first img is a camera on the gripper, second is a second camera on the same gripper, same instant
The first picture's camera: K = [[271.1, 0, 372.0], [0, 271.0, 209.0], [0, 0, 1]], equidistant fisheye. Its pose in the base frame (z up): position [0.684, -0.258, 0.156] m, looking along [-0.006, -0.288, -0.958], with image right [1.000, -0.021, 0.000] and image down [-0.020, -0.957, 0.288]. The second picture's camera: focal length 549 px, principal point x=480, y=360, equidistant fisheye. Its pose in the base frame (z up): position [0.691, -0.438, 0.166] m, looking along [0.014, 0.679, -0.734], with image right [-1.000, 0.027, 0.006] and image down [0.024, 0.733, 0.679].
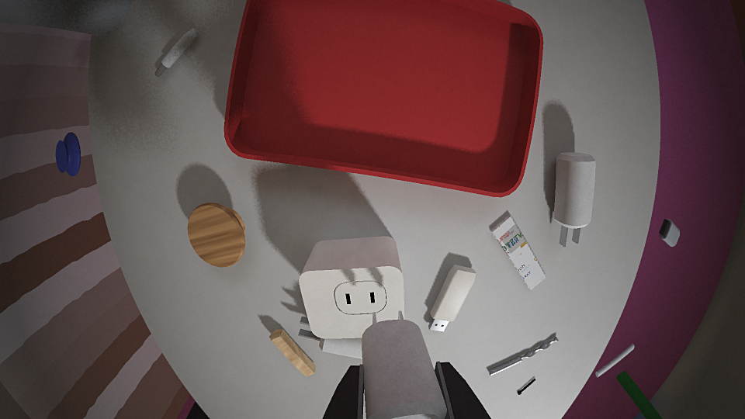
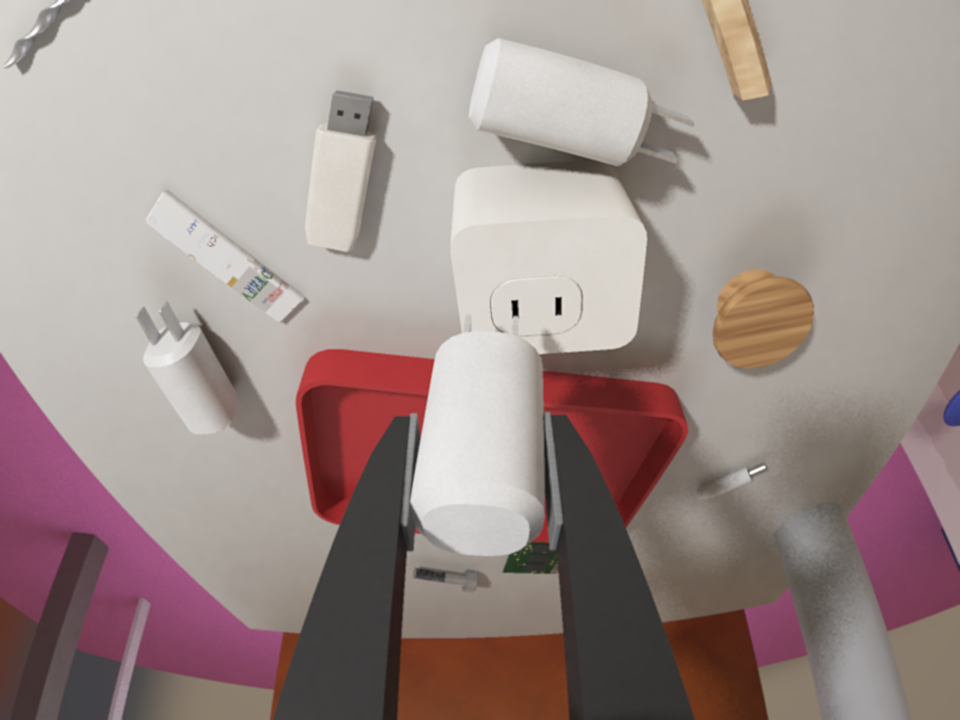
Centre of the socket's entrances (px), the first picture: x=360, y=298
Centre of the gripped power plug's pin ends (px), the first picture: x=386, y=315
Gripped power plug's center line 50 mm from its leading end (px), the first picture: x=402, y=399
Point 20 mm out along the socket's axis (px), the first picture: x=358, y=323
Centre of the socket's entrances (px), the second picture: x=536, y=307
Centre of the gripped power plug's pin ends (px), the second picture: x=492, y=323
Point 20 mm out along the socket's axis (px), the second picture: x=543, y=353
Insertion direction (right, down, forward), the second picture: [-0.01, -0.68, 0.73]
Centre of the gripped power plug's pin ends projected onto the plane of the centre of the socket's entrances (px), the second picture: x=491, y=299
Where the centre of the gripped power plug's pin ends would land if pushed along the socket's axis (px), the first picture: x=385, y=303
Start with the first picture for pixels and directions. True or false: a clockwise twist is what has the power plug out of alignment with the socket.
True
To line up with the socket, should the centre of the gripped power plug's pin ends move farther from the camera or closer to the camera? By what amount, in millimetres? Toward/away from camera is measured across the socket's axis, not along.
Closer, 3.1 mm
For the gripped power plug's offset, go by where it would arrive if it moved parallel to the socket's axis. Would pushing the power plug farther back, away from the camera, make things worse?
Yes
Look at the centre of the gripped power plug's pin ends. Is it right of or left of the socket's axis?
Right
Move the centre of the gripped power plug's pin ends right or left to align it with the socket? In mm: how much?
Left, 13.3 mm
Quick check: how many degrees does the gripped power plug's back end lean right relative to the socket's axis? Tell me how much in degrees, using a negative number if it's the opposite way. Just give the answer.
4
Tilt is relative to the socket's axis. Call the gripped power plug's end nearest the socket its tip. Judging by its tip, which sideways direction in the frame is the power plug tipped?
Left
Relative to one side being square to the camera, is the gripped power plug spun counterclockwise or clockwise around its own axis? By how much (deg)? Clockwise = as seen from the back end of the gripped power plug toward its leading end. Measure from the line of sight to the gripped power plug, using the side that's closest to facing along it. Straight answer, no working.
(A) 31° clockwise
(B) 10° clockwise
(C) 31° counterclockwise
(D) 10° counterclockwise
B
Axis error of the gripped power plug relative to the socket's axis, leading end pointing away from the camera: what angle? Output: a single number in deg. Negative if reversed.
0
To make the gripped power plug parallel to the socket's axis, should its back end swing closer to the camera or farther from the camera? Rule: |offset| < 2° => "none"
none
